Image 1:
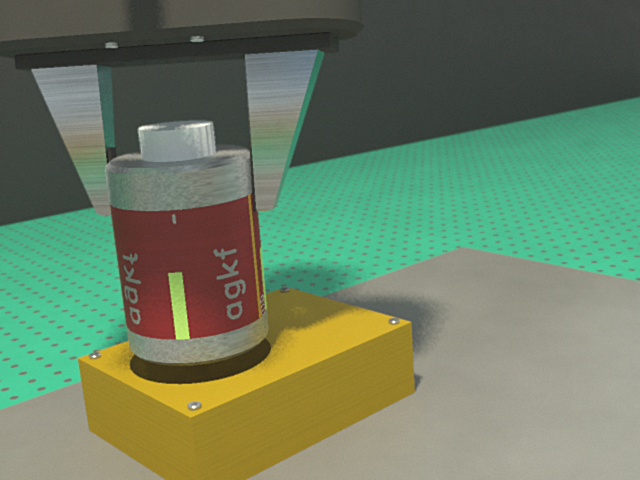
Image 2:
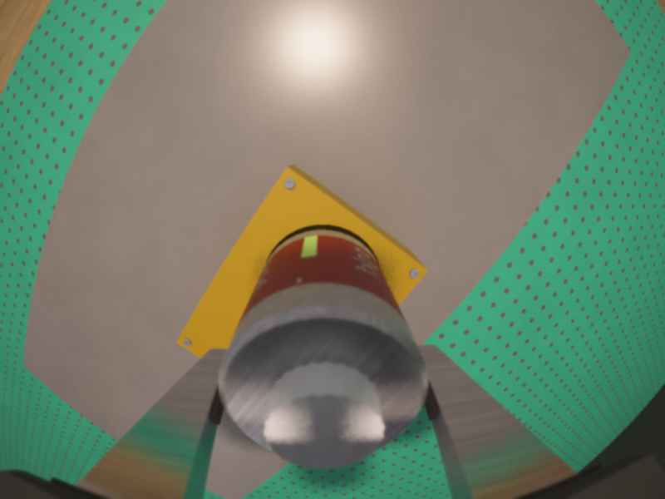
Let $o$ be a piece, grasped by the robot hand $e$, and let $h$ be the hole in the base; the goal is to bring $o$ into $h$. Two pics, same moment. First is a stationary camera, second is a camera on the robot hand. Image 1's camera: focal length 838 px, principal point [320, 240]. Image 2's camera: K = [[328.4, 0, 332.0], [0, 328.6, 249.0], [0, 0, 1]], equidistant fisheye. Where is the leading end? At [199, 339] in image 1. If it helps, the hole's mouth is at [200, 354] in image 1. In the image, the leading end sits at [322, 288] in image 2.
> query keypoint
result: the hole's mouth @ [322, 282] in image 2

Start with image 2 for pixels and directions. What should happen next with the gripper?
It's lined up and straight, so guide it straight in.
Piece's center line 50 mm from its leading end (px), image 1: [187, 225]
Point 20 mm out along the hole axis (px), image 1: [195, 310]
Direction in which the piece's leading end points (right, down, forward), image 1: [0.07, 0.96, 0.26]
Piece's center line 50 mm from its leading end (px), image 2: [322, 346]
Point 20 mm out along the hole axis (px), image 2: [323, 300]
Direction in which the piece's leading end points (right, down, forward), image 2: [-0.03, -0.29, 0.96]
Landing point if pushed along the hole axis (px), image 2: [321, 283]
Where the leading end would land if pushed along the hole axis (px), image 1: [201, 354]
